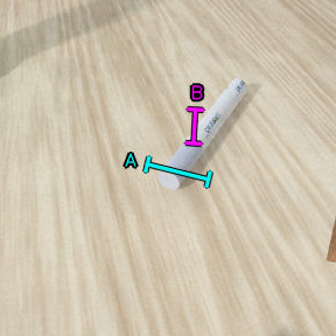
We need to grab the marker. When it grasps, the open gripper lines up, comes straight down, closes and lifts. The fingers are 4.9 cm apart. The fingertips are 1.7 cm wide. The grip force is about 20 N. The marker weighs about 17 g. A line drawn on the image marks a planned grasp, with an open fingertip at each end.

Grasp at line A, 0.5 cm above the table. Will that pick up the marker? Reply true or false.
true
